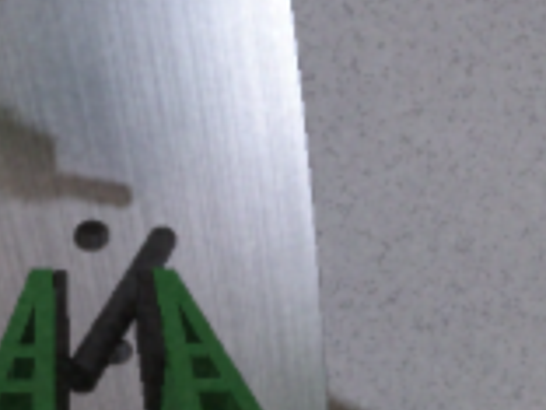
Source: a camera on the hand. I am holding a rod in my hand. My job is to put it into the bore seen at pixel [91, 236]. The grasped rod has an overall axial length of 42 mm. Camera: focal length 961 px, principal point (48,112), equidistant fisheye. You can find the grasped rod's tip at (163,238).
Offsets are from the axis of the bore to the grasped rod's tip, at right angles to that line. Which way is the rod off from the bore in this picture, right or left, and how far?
Right, 12.4 mm

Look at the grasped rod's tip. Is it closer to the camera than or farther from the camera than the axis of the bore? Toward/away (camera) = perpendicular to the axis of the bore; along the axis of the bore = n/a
Closer

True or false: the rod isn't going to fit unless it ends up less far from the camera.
False

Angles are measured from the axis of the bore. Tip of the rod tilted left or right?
Right

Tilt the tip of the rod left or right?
Left
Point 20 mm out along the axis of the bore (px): (96,294)
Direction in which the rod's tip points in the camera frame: [0.37, -0.35, 0.86]
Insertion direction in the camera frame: [0.00, -0.36, 0.93]
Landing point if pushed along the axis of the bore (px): (156,208)
